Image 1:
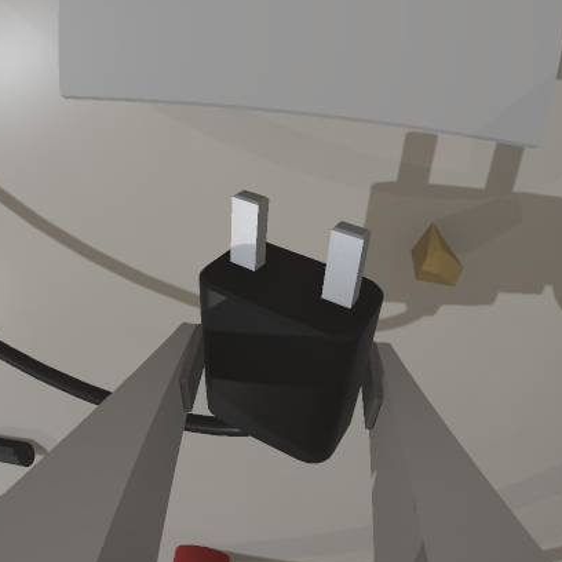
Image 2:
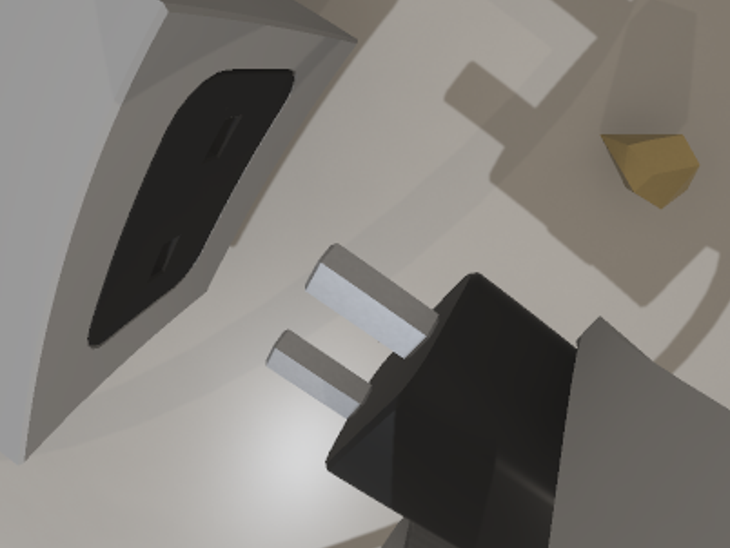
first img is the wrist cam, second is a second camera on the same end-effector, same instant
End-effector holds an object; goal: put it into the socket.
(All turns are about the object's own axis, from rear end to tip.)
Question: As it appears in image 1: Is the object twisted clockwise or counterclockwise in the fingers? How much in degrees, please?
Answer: Clockwise, 25.7 degrees
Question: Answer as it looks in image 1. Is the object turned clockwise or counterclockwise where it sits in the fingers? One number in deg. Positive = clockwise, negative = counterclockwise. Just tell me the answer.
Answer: 25.7
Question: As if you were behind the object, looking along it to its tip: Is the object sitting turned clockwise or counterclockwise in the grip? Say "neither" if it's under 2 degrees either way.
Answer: Counterclockwise
